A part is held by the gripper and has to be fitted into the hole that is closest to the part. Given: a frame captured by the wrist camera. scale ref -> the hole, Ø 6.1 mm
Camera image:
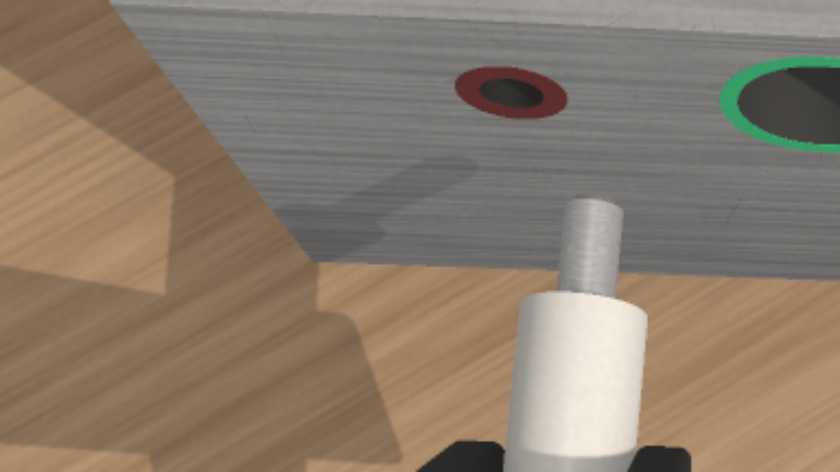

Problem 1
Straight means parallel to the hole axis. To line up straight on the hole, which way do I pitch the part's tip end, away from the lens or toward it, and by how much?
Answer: Away from the lens, 5°
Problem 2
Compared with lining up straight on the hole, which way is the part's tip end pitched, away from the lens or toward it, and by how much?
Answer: Toward the lens, 5°
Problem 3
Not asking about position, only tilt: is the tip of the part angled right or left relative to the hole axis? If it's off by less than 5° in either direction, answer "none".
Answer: none
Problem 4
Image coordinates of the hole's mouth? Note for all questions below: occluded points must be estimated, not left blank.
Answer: [511, 93]
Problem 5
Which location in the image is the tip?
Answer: [595, 200]
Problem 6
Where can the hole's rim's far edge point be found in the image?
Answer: [511, 107]
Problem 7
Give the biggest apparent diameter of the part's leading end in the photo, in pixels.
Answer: 41 px
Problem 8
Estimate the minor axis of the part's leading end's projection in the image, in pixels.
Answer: 13 px
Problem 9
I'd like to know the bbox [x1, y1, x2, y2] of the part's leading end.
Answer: [574, 193, 615, 207]
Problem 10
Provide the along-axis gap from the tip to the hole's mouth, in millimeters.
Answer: 10.7 mm
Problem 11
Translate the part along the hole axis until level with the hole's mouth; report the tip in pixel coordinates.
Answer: [601, 99]
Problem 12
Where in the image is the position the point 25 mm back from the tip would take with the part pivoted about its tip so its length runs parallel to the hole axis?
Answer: [579, 450]
